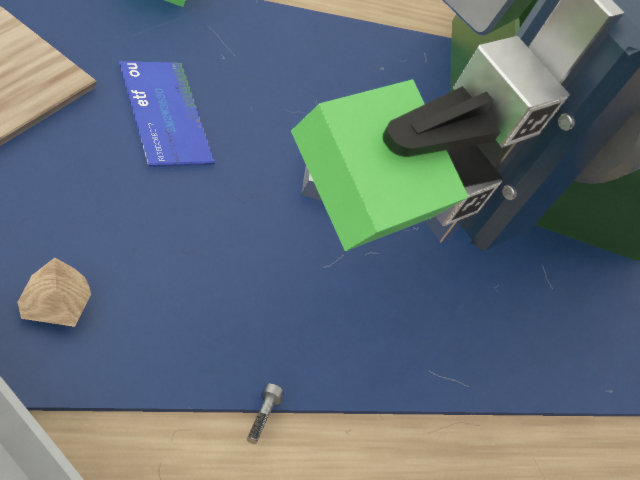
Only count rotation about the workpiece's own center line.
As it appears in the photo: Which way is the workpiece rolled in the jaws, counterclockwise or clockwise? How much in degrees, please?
18° clockwise
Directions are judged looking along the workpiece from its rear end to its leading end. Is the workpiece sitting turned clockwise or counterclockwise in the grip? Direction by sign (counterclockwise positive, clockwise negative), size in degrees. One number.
18
